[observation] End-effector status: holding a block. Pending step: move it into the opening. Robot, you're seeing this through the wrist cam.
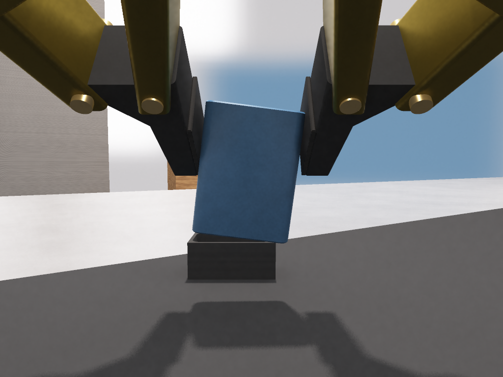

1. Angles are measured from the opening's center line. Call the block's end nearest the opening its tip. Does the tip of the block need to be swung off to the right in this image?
Yes.

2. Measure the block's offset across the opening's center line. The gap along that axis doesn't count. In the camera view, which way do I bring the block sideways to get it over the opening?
To the left

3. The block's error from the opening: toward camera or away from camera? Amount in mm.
Toward camera, 32.5 mm.

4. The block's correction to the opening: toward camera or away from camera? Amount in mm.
Away from camera, 32.5 mm.

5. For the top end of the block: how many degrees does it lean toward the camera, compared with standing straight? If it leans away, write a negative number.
+3°

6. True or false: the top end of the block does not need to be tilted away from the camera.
False

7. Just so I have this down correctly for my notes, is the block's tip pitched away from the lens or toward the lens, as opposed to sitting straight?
Away
